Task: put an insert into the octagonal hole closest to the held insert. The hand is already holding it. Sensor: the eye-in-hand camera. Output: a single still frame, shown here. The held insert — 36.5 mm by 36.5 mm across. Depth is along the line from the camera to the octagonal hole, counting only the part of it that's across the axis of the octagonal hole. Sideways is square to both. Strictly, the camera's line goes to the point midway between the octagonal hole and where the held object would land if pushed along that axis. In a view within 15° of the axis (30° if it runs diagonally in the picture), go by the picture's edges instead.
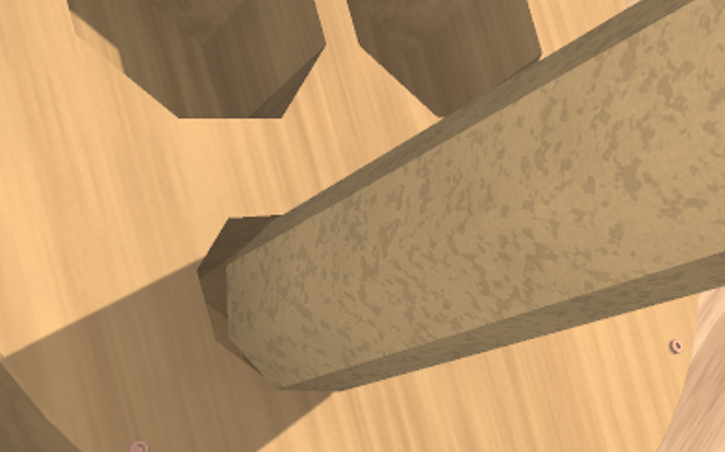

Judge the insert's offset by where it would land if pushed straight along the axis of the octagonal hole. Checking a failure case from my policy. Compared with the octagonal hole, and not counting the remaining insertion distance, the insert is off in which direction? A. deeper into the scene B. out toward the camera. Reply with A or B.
A

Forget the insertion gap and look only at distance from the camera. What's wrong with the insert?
Too far from the camera.

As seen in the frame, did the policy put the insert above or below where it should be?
Below

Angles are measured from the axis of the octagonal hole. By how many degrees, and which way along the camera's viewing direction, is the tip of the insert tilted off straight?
7° away from the camera

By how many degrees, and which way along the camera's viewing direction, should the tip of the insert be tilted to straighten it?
7° toward the camera

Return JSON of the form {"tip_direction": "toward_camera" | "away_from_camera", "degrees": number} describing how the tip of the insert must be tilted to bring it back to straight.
{"tip_direction": "toward_camera", "degrees": 7}

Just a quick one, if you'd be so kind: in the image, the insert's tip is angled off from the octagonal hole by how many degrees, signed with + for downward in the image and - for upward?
-4°

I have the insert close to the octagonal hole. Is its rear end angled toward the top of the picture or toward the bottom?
Bottom
